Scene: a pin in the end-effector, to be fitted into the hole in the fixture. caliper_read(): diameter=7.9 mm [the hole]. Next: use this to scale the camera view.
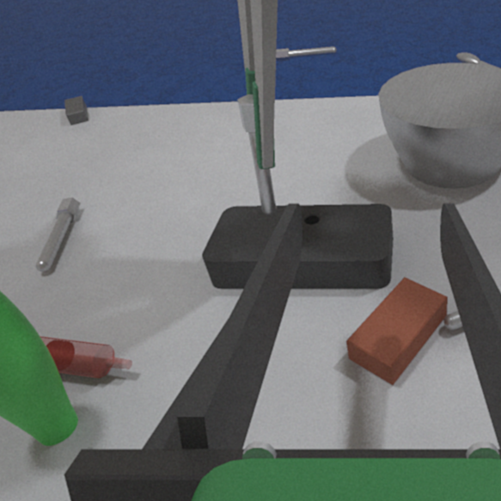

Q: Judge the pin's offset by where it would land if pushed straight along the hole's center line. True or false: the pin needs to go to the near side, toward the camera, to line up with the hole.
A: False
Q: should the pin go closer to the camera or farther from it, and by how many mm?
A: farther from the camera, 5.5 mm
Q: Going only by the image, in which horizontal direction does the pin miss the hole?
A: Leftward
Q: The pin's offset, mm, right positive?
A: -20.9 mm
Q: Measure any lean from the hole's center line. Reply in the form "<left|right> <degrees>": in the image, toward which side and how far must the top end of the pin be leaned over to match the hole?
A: left 3
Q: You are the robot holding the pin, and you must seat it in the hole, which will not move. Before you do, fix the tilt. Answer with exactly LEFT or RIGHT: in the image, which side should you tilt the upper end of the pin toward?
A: LEFT
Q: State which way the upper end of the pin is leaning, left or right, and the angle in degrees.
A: Right, 3 degrees
